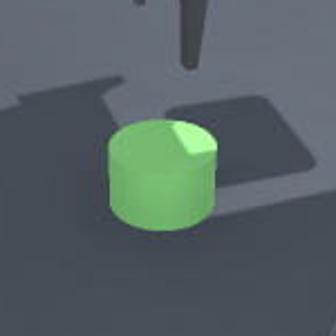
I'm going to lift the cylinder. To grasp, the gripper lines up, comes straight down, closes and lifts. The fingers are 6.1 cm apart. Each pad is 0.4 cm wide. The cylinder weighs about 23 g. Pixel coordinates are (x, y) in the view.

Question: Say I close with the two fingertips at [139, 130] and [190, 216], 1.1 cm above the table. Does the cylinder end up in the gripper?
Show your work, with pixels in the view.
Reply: Way in: clear.
The fingers overlap it by 1.2 cm from their tips.
Width at the pads: 3.7 cm
Once gripped, the pads press on it head-on.
Weight: about 23 g
Center of mass: [162, 173], 0.1 cm horizontally from the middle of where it's gripped
The pads can hold that.
Answer: Yes.
